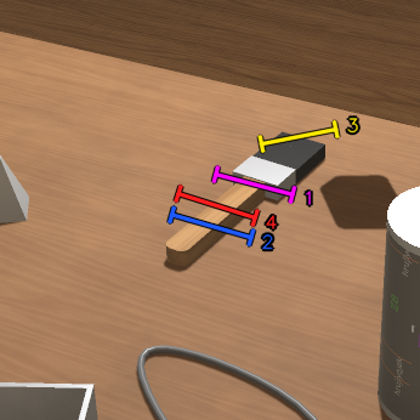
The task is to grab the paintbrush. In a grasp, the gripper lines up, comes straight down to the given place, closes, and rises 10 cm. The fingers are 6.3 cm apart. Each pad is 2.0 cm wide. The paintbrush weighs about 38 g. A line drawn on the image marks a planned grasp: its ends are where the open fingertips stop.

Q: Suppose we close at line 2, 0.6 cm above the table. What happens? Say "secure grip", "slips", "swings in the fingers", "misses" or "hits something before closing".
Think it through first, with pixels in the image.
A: Open fingertips: (171, 214) and (251, 237)
Way in: clear.
The fingers overlap it by 0.6 cm from their tips.
Width at the pads: 1.9 cm
Once gripped, the pads press on it head-on.
Weight: about 38 g
Center of mass: (254, 186), 5.7 cm horizontally from the middle of where it's gripped
The pads can hold that.
Answer: secure grip
